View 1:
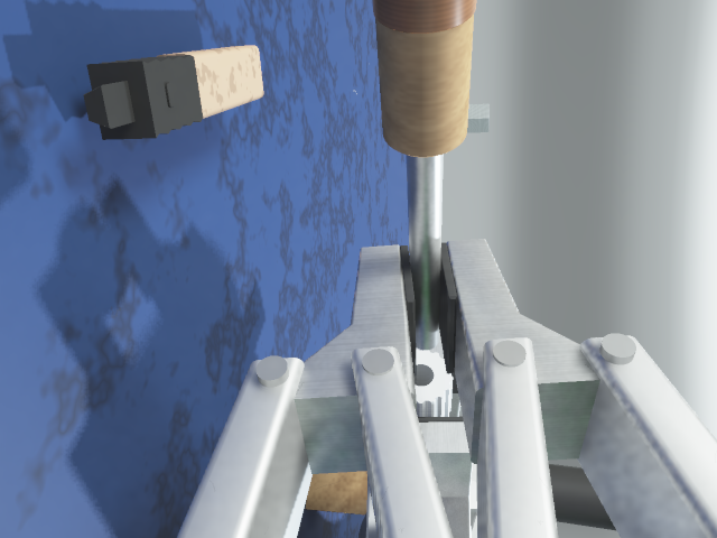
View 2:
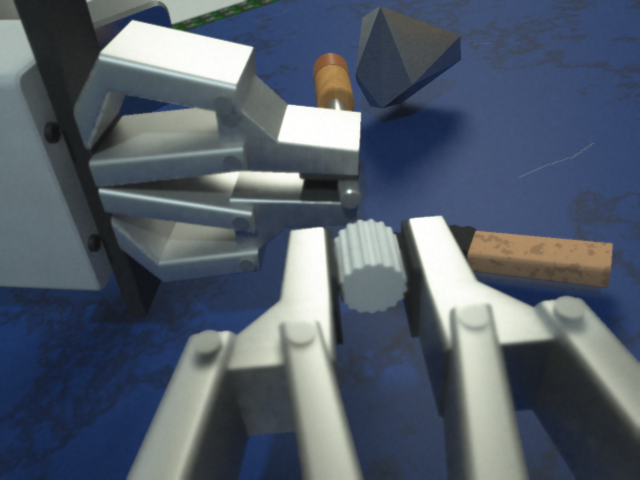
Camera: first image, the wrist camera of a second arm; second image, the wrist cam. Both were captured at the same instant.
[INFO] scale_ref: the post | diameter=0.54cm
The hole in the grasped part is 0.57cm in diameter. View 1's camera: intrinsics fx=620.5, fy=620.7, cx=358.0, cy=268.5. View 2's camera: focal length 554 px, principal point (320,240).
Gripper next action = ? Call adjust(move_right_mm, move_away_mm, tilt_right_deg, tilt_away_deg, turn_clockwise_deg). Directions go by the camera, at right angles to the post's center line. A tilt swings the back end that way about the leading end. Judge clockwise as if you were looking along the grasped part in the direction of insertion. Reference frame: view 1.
adjust(1.0, -1.6, 0, 0, 0)
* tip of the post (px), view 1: (425,340)
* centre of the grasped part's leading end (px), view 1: (421,375)
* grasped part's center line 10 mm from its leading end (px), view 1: (421,397)
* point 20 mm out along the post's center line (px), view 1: (425,391)
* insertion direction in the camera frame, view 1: [-0.08, -0.66, -0.74]
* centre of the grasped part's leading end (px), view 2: (365,244)
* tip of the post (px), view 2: (350,200)
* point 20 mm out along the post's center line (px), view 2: (359,254)
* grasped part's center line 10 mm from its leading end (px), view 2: (370,275)
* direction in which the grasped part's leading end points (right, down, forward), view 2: [-0.05, -0.64, 0.77]
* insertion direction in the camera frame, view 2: [-0.05, -0.64, 0.77]
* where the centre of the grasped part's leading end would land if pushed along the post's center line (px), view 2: (357,202)
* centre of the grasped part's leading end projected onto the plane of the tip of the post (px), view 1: (420,333)
